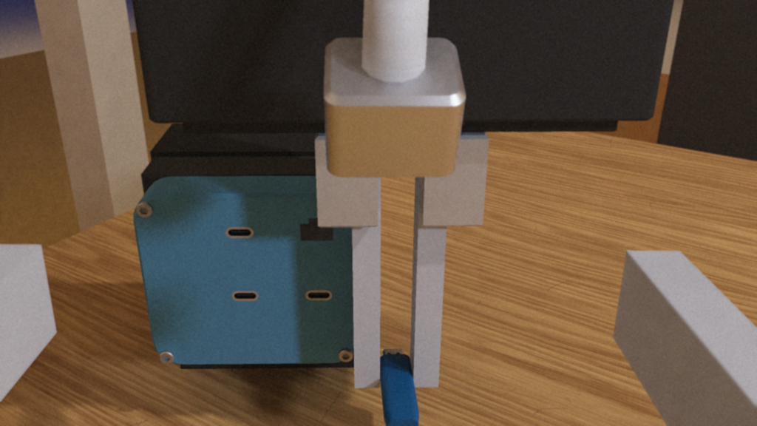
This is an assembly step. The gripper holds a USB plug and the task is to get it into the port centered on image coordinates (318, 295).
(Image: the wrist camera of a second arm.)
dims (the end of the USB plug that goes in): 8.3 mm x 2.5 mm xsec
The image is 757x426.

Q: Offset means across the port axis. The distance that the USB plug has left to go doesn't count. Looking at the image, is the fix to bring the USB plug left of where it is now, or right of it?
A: The fix is to bring it left.

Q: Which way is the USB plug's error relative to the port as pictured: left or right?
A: Right

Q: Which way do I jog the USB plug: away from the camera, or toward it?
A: toward

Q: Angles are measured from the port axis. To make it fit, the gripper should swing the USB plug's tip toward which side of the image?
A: Right

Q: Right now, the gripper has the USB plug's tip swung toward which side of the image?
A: Left
